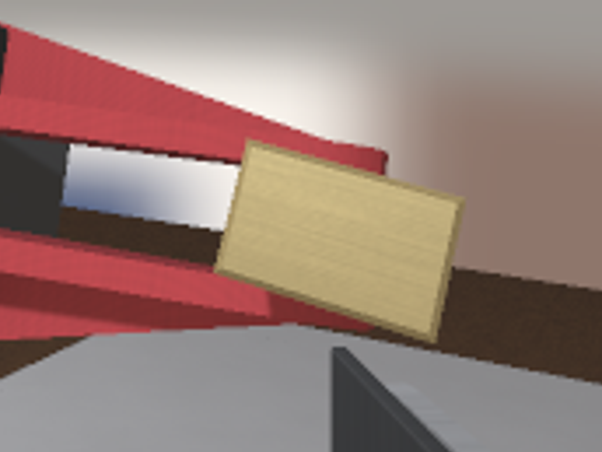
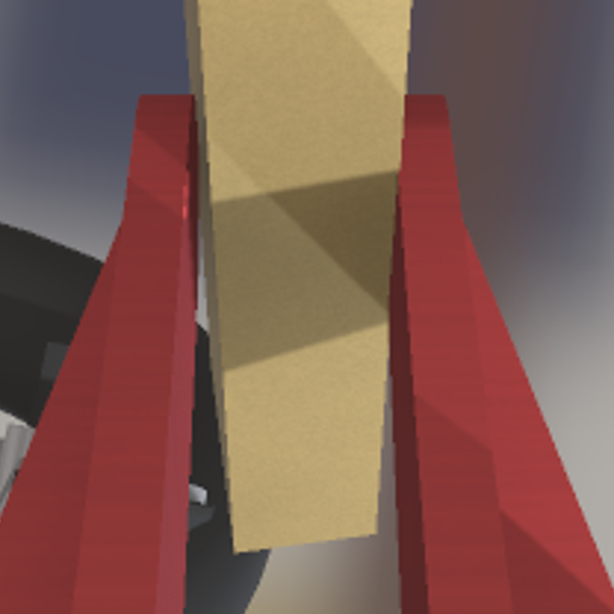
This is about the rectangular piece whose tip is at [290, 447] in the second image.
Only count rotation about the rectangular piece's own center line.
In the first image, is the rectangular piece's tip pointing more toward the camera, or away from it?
Toward

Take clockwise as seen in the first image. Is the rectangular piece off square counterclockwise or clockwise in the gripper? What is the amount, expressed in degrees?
8° clockwise

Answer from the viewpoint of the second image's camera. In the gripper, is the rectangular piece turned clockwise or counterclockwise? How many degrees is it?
8° counterclockwise

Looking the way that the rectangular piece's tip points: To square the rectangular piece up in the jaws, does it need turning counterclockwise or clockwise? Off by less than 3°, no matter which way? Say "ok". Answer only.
Clockwise
